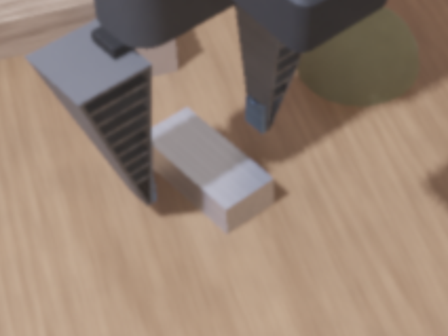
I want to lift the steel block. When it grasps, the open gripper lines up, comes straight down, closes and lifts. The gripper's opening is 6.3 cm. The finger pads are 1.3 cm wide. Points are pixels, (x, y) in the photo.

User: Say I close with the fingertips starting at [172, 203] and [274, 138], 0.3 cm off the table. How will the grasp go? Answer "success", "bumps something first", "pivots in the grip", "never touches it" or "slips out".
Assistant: success
